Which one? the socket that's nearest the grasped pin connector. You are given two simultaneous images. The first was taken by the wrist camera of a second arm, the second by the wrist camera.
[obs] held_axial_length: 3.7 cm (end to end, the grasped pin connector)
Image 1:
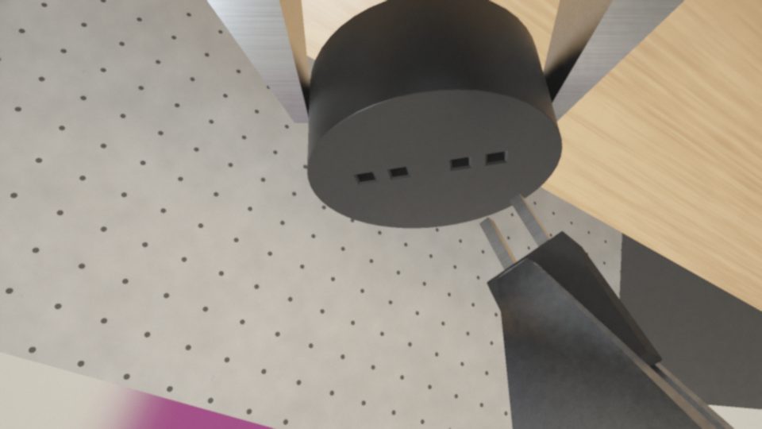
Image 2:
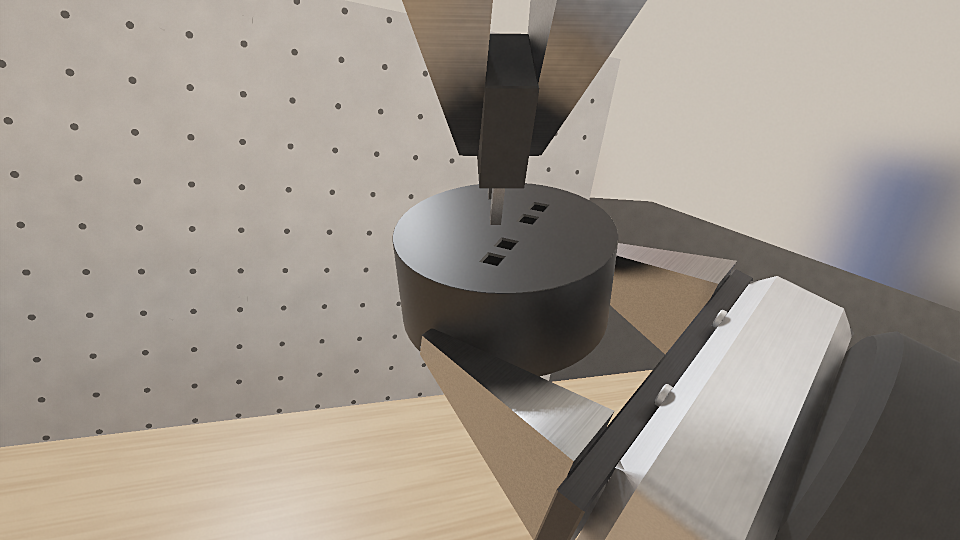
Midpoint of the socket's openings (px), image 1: [478, 161]
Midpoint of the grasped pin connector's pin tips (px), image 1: [501, 211]
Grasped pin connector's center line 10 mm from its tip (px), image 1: [523, 247]
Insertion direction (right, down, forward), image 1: [-0.04, -0.90, 0.44]
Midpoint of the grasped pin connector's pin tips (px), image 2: [494, 208]
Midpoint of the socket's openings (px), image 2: [499, 251]
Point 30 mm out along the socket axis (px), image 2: [498, 132]
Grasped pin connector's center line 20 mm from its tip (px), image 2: [500, 138]
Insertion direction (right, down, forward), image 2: [0.03, 0.83, 0.55]
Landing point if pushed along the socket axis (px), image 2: [494, 256]
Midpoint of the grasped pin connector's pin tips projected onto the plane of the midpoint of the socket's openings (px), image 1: [491, 159]
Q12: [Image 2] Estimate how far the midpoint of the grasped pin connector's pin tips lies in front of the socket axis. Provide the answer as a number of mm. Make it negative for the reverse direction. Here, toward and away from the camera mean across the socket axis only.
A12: 3
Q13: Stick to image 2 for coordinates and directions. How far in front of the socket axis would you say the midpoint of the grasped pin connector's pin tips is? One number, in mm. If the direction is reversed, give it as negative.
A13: 3
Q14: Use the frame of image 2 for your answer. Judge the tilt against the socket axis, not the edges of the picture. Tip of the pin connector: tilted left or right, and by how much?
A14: Left by 5°
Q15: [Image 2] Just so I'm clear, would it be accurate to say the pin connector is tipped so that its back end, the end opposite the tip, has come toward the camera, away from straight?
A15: Yes
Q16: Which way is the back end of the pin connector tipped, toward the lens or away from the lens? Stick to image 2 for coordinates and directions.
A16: Toward the lens
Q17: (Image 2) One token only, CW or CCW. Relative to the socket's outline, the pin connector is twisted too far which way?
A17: CCW
